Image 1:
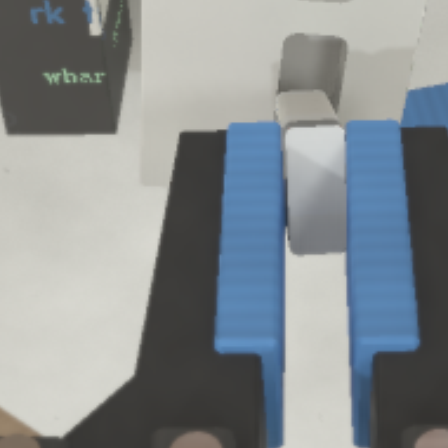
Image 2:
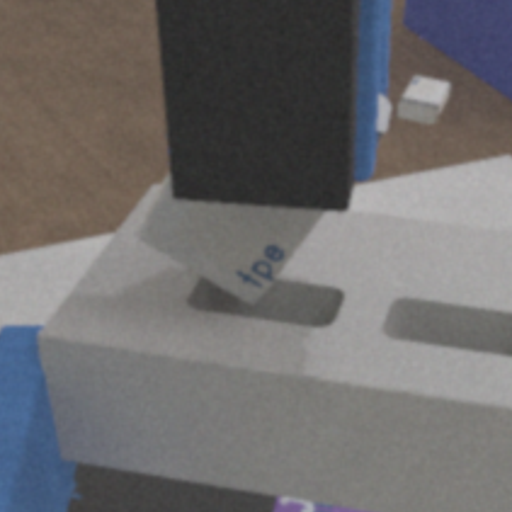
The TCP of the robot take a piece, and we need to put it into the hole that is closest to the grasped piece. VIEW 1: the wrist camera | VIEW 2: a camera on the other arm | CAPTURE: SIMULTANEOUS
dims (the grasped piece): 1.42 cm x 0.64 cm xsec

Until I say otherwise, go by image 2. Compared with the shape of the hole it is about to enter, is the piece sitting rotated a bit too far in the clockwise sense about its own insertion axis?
No
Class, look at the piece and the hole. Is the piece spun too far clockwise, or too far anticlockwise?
anticlockwise
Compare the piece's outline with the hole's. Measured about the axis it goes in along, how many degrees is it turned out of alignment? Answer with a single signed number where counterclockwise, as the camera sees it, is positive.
+7 degrees
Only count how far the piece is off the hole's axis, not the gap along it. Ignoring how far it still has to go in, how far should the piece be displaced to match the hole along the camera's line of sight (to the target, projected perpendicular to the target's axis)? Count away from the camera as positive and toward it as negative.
-2.3 mm
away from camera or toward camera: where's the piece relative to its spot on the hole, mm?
away from camera, 2.3 mm
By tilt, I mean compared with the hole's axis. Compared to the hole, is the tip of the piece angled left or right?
Left.
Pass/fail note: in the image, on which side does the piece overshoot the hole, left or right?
Left
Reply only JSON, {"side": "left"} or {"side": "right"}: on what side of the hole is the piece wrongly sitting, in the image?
{"side": "left"}
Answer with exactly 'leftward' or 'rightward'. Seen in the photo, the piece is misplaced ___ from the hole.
leftward
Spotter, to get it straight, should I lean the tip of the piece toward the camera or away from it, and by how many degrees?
Toward the camera, 11°
